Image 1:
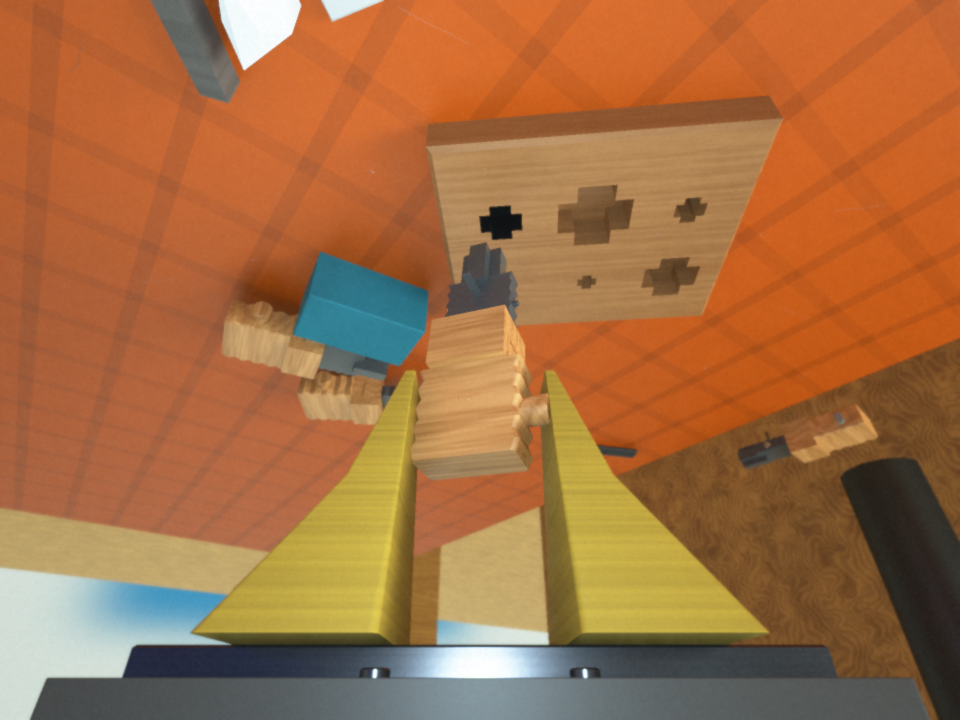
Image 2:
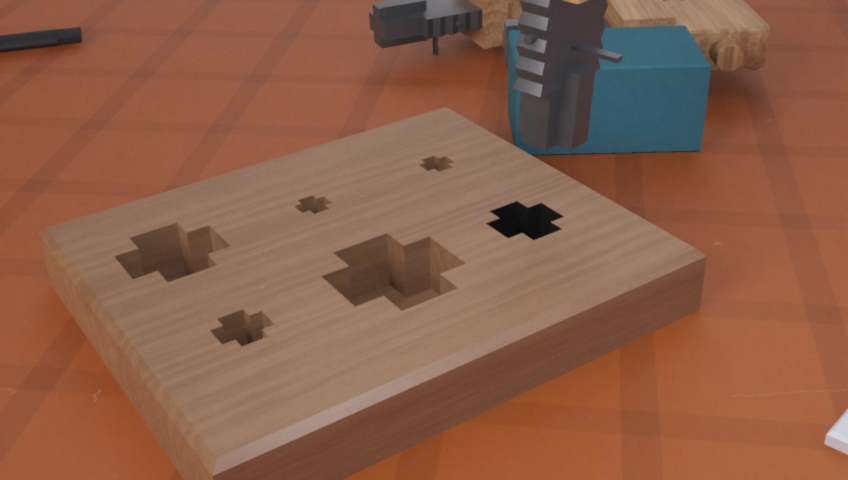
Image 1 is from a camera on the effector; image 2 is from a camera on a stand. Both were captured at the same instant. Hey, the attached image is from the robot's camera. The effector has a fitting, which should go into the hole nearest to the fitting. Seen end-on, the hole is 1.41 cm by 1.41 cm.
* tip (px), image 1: (485, 257)
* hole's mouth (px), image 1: (501, 223)
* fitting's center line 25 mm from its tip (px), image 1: (480, 318)
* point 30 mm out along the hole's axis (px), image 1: (503, 289)
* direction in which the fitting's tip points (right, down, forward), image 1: [0.06, -0.81, 0.58]
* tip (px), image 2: (552, 137)
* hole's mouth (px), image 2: (525, 220)
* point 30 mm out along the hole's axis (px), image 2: (529, 78)
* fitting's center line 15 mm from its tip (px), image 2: (559, 62)
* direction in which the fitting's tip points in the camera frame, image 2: [-0.02, 0.87, 0.50]
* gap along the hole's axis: 16.9 mm
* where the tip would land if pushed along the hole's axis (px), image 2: (548, 214)
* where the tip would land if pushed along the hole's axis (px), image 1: (485, 222)

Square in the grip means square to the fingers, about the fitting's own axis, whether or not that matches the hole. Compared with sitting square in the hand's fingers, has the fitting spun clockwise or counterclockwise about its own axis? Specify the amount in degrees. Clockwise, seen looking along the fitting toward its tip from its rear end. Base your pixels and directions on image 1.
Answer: counterclockwise, 21 deg

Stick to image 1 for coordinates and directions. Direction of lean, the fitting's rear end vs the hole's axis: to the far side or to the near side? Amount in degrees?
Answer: near side, 1 deg

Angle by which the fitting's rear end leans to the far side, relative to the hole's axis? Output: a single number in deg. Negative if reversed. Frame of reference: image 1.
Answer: -1

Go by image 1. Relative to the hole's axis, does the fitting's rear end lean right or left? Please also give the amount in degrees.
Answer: left, 3 deg

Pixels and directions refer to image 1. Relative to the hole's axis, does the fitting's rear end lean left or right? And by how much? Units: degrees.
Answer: left, 3 deg

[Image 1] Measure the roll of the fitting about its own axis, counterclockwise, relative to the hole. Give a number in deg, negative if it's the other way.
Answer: 16

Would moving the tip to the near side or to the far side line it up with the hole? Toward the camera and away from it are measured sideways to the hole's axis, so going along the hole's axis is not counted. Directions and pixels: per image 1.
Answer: far side

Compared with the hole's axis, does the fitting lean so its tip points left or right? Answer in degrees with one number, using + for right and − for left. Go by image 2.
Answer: -3

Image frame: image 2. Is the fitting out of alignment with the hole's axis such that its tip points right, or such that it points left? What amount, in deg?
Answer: left, 3 deg
